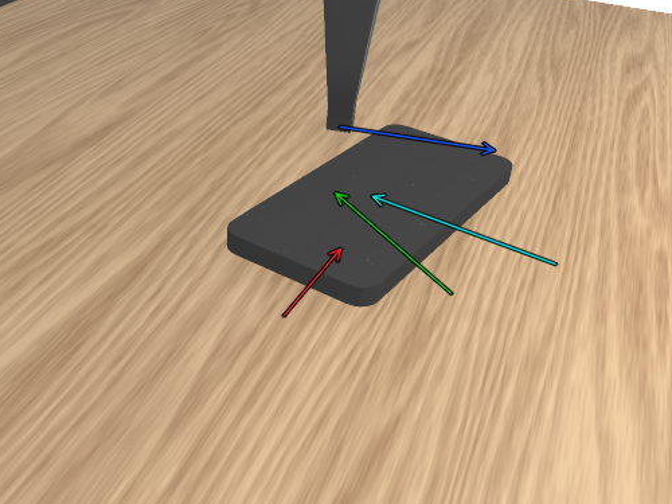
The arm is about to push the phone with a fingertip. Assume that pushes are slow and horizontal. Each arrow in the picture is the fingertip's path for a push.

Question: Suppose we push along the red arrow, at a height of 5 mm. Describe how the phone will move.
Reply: It slides along with almost no turn.
